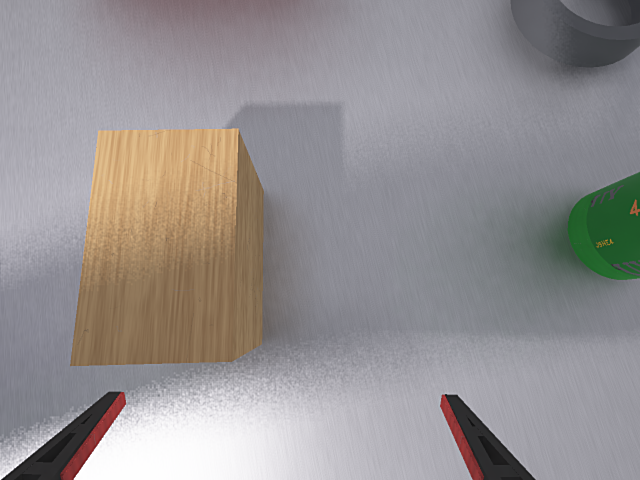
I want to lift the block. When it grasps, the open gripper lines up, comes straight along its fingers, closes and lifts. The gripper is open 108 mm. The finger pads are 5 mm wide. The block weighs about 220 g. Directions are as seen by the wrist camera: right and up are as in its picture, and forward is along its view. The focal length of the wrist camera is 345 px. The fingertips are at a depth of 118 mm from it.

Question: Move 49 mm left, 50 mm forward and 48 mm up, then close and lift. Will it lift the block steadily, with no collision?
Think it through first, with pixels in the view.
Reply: Open fingertips: (83, 252) and (305, 255)
Their height above the table: 34 mm
Way in: clear.
The fingers overlap it by 45 mm from their tips.
Width at the pads: 56 mm
Once gripped, the pads press on it head-on.
Weight: about 220 g
Center of mass: (193, 254)
The pads can hold that.
Answer: Yes

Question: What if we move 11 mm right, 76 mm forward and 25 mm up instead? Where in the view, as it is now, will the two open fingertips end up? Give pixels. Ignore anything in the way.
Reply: (221, 291) and (412, 294)

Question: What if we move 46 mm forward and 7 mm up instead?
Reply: (180, 337) and (406, 340)
